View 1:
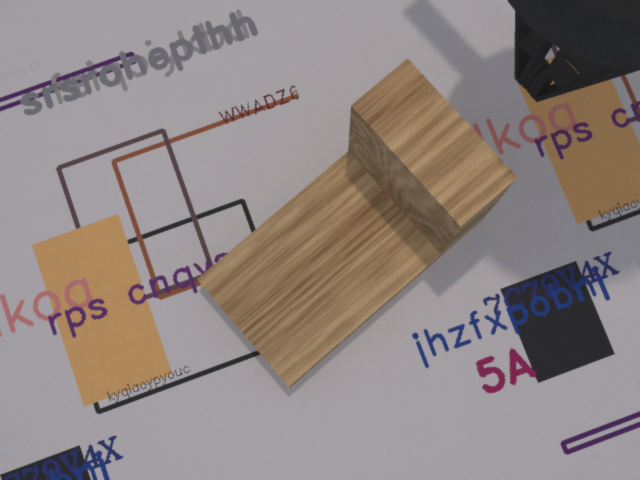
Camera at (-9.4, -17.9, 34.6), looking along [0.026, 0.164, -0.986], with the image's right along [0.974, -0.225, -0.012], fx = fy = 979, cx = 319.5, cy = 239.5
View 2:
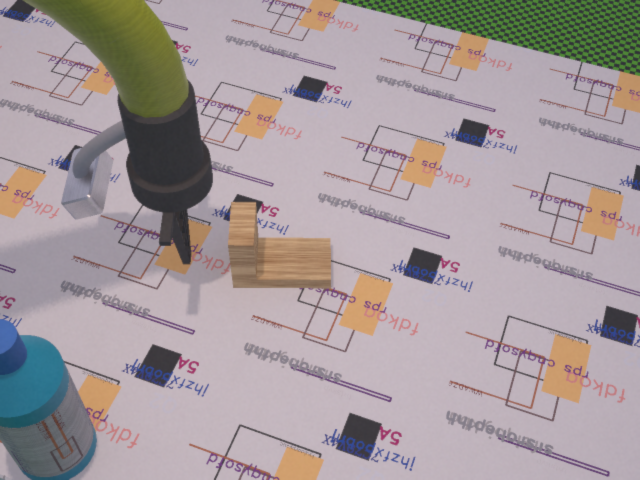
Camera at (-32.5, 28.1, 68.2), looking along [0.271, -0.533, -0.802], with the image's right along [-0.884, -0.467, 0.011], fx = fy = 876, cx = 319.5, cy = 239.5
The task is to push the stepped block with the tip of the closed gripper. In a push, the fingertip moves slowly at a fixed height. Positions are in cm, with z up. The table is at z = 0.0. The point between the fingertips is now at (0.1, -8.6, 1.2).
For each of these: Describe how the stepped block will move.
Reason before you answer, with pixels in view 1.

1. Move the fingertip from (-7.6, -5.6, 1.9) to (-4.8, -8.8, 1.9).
Center of mass: (380, 209)
Path: (301, 46) to (399, 116)
Looking along the push, its line passes 3.1 cm left of the center of mass.
Pushing on the left turns it clockwise.
Answer: It slides, and turns clockwise by about 20° (seen from above).
